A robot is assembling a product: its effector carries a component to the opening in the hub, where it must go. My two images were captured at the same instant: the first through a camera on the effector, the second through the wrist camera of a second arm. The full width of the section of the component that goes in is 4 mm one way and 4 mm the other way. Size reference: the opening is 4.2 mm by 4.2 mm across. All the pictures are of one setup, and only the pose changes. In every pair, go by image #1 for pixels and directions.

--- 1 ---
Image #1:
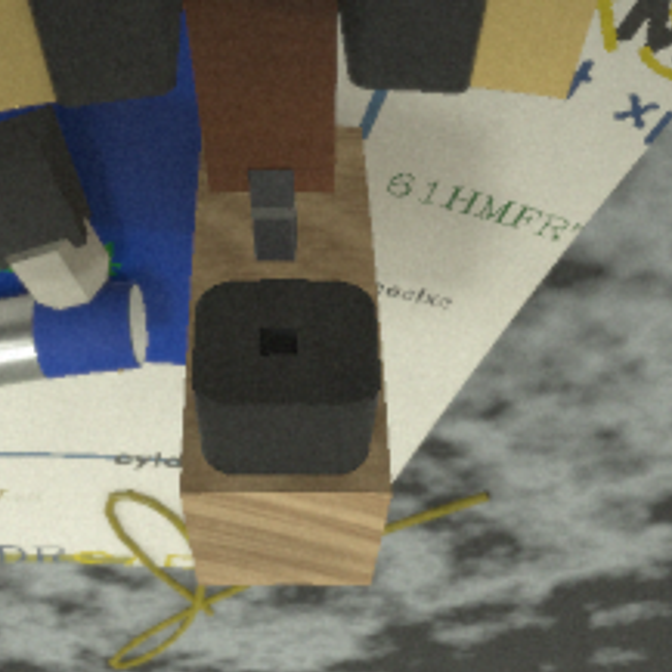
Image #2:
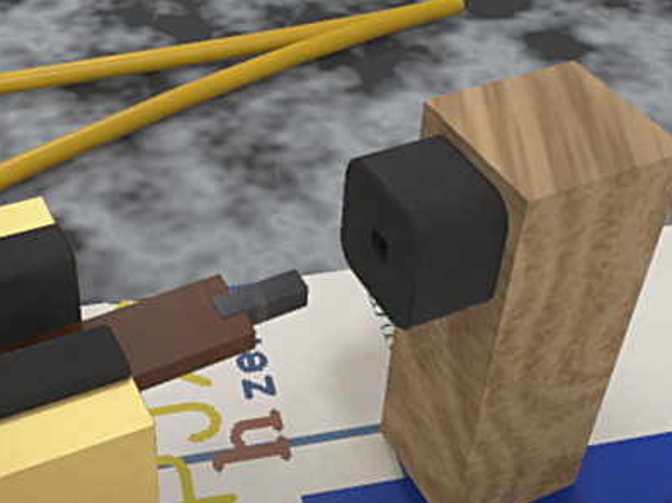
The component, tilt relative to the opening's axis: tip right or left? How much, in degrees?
Right, 2°
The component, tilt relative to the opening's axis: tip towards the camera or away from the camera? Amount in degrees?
Towards, 1°
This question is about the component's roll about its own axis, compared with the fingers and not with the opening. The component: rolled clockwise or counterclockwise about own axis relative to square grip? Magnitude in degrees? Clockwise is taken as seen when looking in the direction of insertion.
Clockwise, 4°
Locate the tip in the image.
x=276, y=250
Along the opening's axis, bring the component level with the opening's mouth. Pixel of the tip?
x=276, y=322
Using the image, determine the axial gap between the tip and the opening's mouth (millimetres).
11.8 mm

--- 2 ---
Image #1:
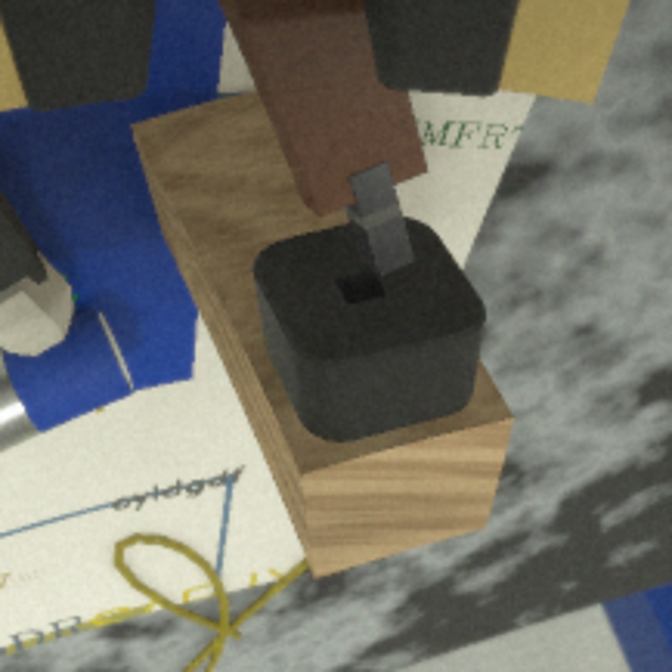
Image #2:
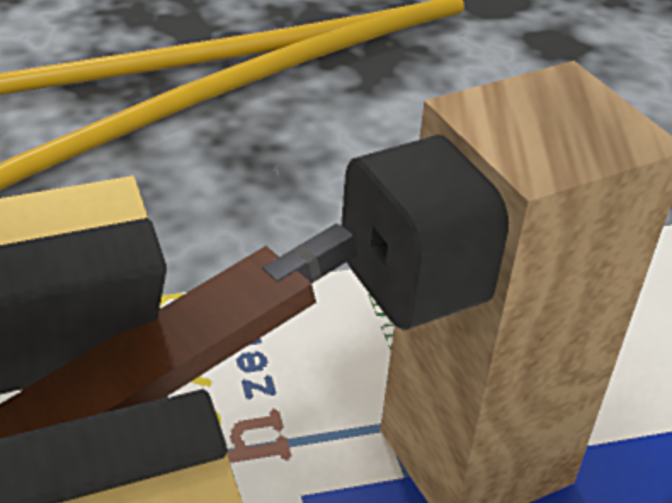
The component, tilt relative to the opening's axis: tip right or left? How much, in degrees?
Right, 12°
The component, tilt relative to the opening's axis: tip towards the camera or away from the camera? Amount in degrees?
Towards, 5°
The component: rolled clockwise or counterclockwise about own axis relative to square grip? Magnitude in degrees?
Counterclockwise, 25°
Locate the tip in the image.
x=387, y=260
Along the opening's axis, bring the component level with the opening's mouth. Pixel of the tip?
x=387, y=283
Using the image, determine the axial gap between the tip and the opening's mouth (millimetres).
3.5 mm

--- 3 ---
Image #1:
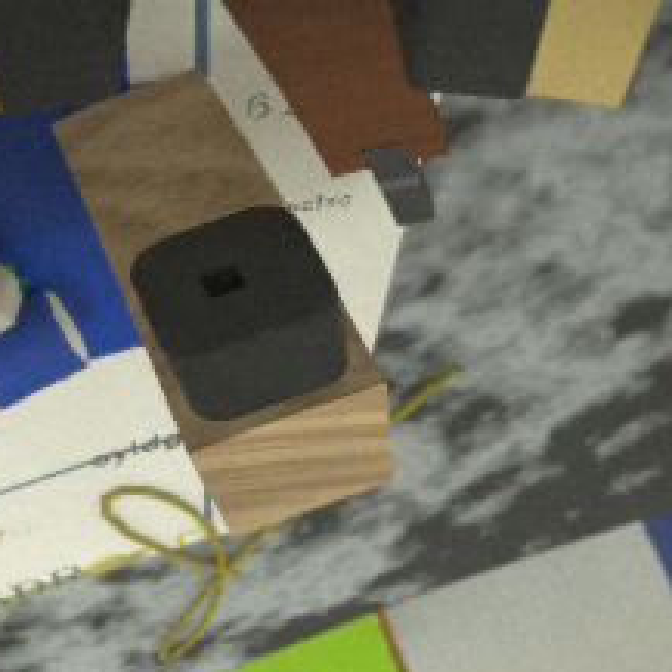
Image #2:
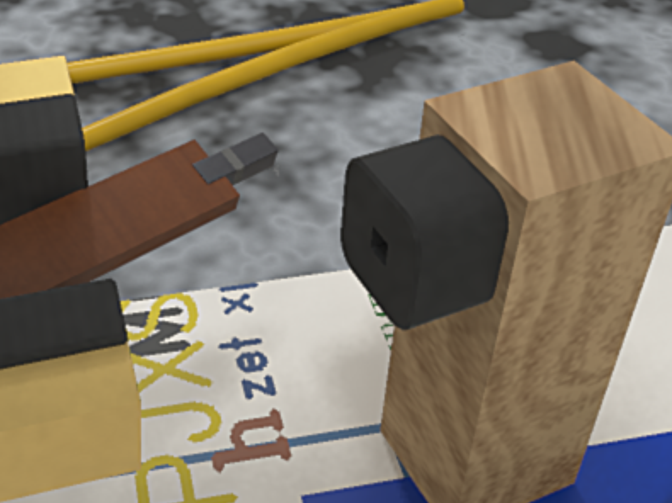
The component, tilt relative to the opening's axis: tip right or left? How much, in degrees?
Right, 13°
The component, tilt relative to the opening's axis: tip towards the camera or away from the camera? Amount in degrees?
Away, 3°
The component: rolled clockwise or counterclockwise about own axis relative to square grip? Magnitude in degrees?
Counterclockwise, 1°
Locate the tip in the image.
x=414, y=210
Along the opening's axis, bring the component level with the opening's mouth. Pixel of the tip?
x=416, y=253
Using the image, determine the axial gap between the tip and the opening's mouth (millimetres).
7.3 mm

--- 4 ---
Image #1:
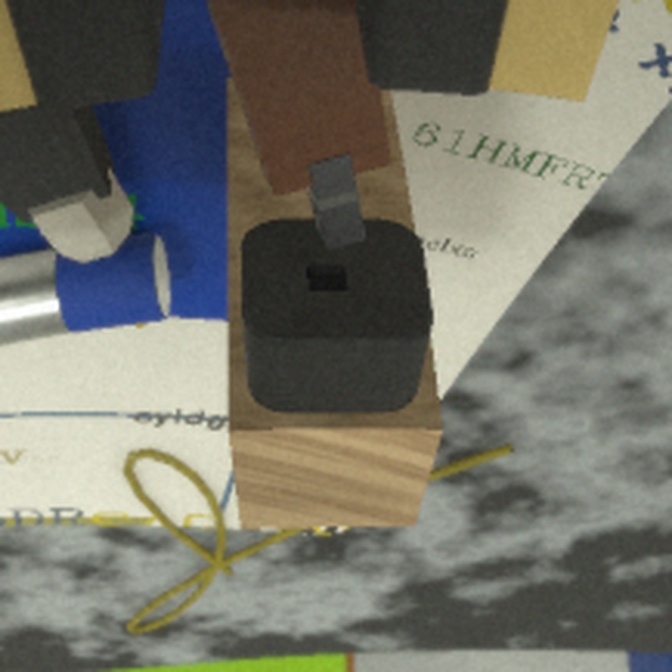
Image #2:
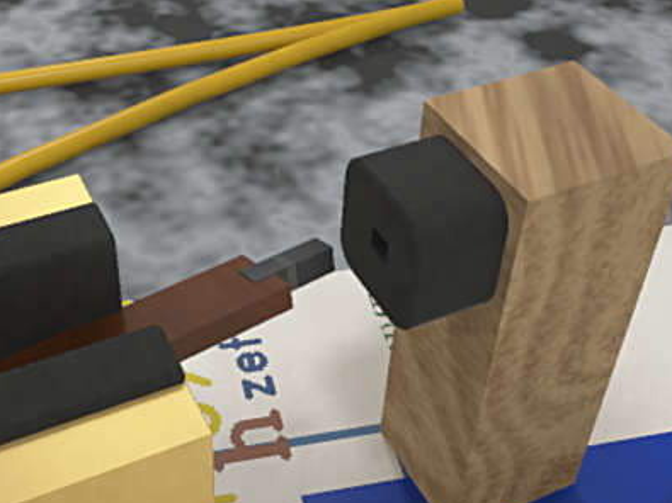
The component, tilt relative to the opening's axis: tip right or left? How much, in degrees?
Right, 10°
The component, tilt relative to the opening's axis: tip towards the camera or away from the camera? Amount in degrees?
Away, 2°
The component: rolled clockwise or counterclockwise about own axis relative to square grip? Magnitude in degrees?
Counterclockwise, 15°
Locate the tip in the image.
x=341, y=233
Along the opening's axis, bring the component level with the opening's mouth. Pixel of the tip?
x=338, y=280
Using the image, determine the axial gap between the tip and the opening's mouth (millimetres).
7.7 mm

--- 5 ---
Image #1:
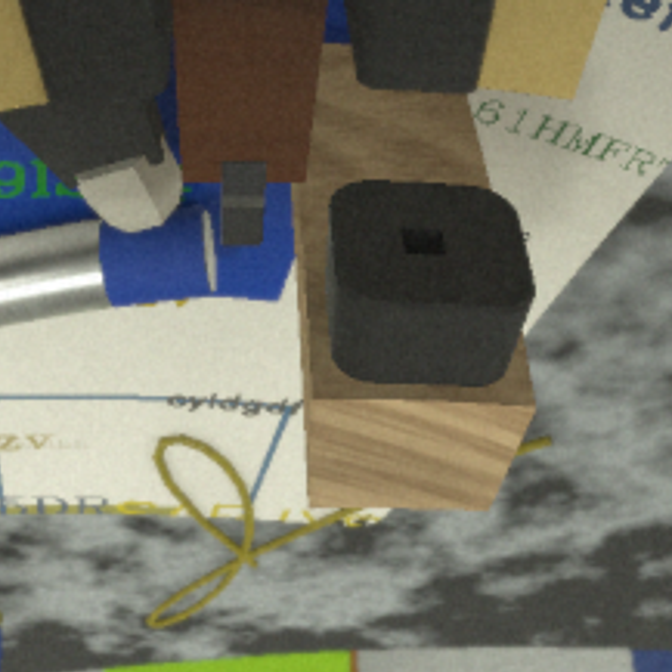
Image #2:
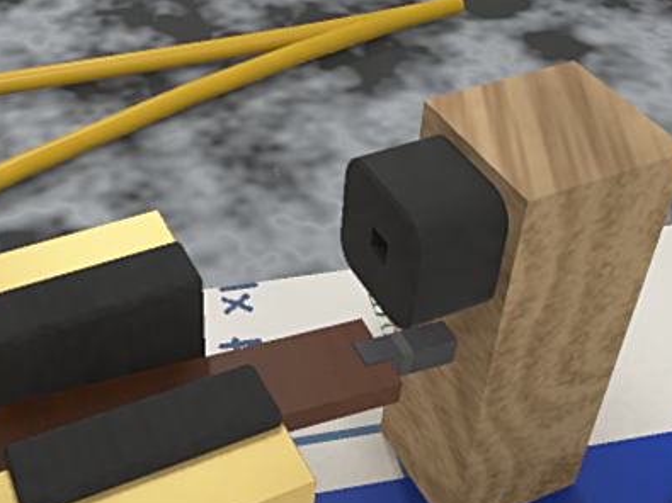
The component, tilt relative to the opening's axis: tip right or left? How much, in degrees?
Left, 4°
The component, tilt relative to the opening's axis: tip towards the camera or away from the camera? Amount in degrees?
Away, 2°
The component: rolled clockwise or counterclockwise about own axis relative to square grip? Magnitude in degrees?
0°
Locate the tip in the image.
x=241, y=233
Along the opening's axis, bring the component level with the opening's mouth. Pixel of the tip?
x=242, y=235
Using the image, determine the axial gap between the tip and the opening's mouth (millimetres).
0.4 mm
